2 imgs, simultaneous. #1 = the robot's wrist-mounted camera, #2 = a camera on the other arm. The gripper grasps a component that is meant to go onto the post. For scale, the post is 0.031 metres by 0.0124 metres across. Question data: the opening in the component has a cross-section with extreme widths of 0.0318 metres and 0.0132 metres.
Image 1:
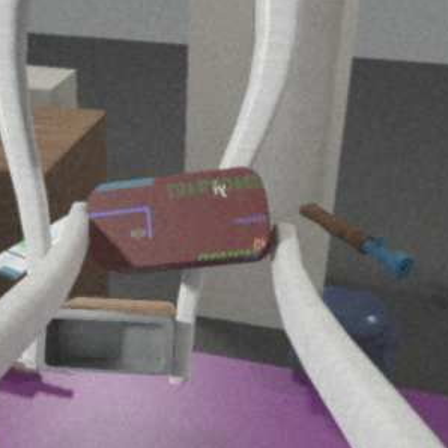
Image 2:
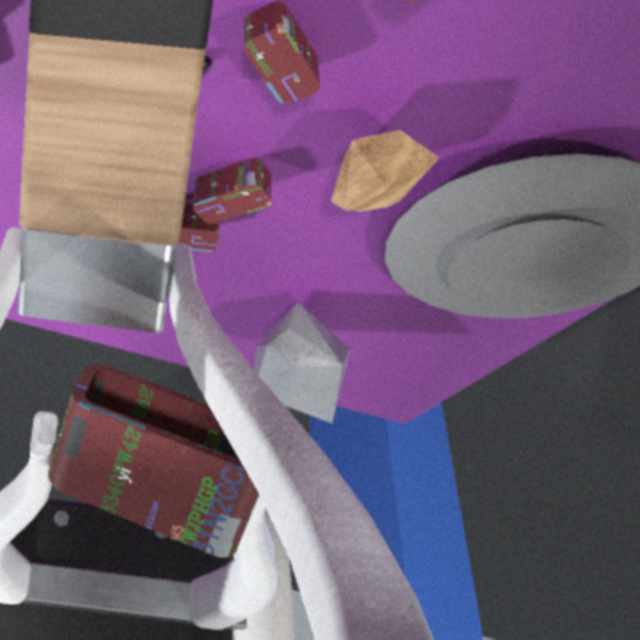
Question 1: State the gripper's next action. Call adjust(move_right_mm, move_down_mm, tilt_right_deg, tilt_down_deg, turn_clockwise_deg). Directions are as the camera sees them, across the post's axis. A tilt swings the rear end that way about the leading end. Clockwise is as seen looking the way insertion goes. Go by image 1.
adjust(-19.0, 26.0, 10, 5, 8)
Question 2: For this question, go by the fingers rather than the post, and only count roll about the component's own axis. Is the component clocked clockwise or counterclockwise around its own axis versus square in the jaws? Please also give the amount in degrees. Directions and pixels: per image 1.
11° counterclockwise
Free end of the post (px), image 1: [104, 344]
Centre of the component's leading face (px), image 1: [188, 229]
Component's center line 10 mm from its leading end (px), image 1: [181, 223]
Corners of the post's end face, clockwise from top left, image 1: [38, 313], [174, 320], [171, 376], [35, 369]
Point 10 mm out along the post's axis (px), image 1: [100, 350]
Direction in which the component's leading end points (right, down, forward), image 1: [0.20, 0.19, 0.96]
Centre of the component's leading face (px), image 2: [172, 413]
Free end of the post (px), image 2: [91, 310]
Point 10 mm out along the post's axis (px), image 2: [87, 350]
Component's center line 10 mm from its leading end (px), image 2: [156, 459]
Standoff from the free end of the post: 4.3 mm
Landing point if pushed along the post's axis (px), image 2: [175, 393]
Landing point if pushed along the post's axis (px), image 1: [188, 230]
